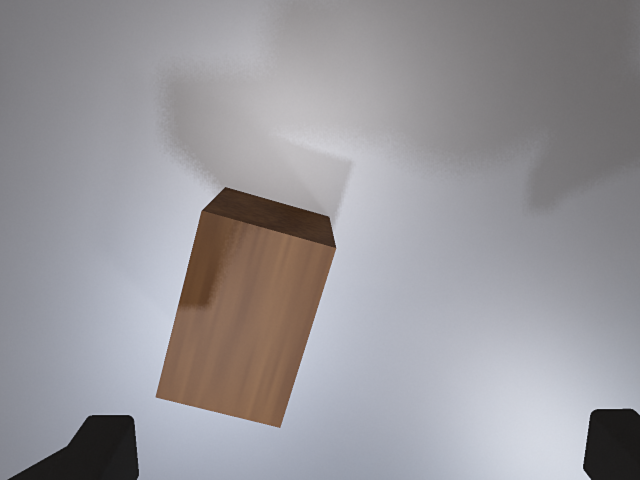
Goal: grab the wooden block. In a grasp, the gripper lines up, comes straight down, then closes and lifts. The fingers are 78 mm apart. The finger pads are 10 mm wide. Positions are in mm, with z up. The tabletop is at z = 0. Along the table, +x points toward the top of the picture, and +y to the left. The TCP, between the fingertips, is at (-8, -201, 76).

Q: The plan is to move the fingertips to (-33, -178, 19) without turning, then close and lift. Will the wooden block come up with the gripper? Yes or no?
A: No

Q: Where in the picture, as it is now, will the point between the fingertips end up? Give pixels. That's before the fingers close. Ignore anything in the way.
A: (260, 400)
